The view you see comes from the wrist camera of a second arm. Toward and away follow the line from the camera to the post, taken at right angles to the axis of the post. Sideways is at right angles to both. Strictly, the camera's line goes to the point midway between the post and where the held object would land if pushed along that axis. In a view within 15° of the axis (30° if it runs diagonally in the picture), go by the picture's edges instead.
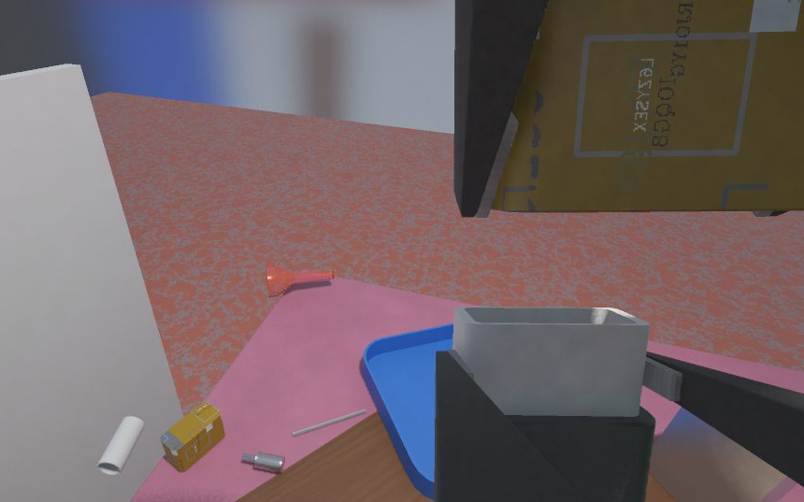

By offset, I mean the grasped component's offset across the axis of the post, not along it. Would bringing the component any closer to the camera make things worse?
Yes
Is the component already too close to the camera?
Yes
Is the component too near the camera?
Yes
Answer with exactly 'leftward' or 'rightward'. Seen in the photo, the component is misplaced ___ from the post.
rightward
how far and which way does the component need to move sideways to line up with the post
13.4 mm left
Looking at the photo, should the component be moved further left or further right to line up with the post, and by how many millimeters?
Further left, 13.4 mm
